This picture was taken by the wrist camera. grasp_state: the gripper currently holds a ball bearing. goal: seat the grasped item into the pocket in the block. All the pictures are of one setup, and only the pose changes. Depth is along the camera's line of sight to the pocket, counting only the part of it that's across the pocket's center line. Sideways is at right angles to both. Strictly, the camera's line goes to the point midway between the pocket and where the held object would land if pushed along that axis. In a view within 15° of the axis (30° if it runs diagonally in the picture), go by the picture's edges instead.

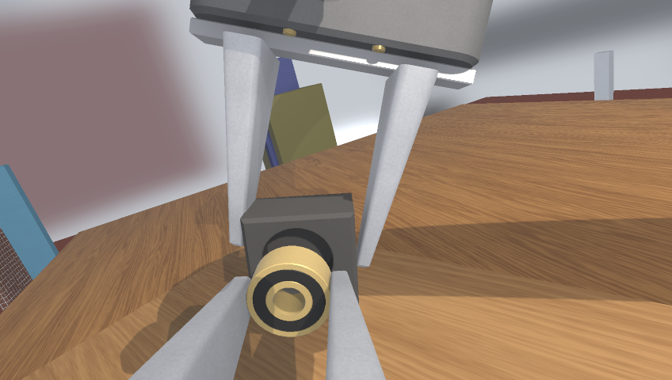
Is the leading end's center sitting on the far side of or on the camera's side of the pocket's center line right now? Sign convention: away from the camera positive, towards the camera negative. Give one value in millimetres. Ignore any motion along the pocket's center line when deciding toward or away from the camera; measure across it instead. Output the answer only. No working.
0.0
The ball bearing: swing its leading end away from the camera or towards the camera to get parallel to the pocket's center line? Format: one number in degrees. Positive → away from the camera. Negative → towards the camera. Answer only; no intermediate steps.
0
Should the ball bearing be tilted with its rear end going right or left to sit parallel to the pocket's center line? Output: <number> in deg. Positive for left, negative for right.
0
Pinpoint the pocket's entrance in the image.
[297, 262]

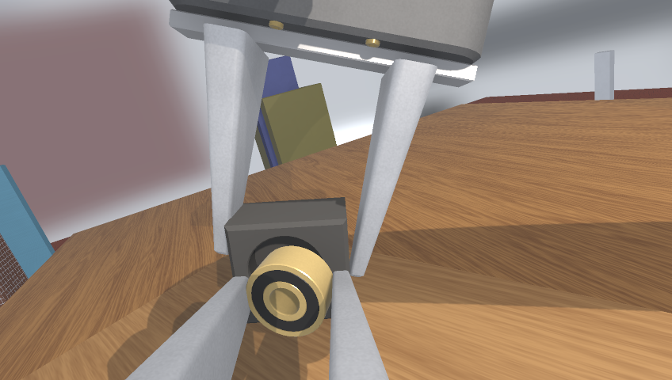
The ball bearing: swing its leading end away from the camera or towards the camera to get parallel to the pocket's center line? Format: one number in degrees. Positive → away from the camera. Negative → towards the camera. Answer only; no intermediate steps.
5
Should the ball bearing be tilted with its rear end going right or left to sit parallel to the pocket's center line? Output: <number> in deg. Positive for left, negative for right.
-14
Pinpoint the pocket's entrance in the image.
[286, 272]

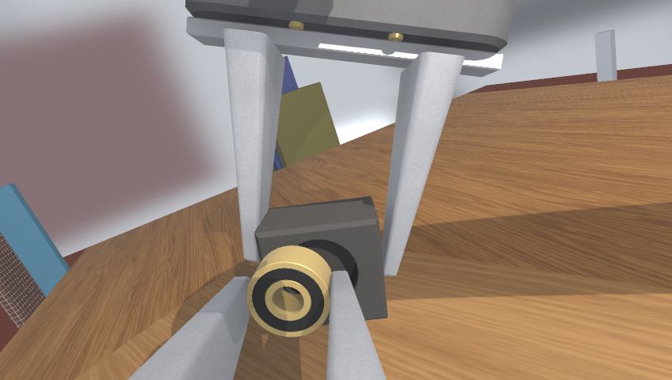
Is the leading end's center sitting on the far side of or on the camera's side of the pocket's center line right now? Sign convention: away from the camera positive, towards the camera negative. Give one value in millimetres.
2.0
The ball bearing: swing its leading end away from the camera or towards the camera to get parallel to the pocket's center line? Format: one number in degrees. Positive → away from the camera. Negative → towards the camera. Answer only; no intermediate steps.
-1
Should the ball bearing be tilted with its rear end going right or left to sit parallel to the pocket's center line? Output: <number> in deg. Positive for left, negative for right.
-5
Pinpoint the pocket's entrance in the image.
[319, 275]

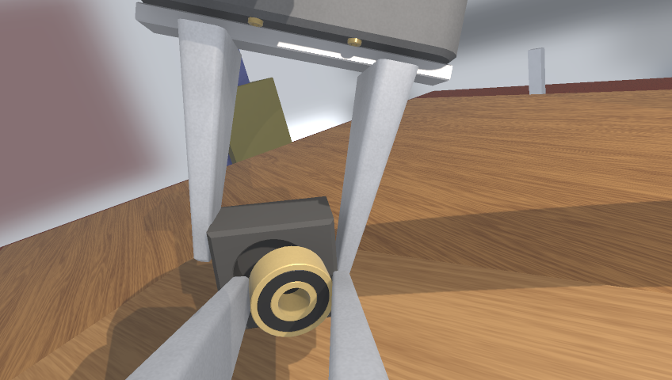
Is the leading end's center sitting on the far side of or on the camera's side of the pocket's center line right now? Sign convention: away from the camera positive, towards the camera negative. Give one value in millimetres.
0.6
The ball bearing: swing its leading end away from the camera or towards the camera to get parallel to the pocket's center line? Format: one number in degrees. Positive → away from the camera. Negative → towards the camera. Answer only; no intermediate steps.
0
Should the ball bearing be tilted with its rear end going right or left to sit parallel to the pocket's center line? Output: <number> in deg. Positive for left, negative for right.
8
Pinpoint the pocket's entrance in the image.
[273, 275]

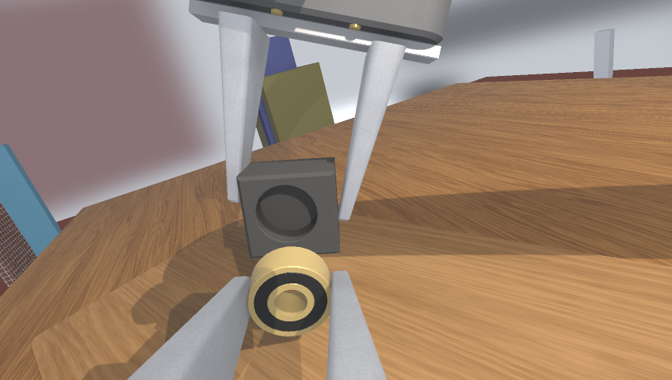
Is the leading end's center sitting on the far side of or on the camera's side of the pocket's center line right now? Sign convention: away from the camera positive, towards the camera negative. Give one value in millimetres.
5.8
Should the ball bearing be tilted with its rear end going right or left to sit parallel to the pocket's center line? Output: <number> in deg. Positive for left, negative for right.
6
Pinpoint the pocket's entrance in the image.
[286, 214]

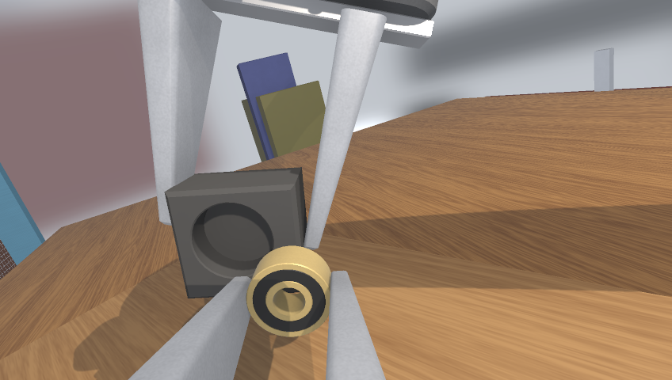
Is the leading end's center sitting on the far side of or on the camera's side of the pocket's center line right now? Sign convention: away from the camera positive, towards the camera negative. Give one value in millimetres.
5.8
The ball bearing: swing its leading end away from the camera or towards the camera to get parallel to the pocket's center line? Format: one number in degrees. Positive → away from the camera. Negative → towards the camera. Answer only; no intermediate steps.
0
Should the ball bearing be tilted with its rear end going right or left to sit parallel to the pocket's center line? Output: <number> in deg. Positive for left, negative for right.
0
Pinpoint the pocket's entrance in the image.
[232, 242]

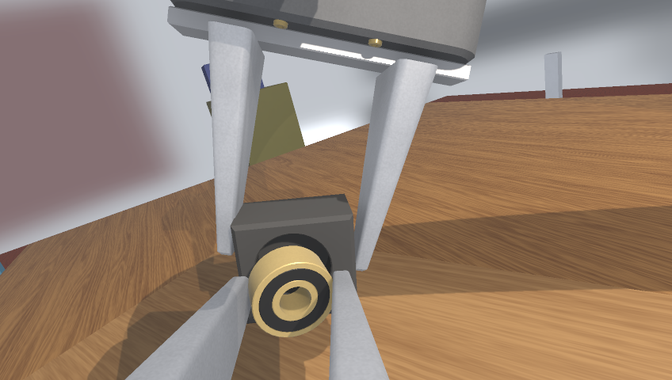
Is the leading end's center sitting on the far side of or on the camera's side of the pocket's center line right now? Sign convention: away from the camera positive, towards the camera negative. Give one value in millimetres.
1.6
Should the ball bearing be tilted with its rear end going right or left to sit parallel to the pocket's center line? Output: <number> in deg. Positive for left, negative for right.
14
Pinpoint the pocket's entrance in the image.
[293, 269]
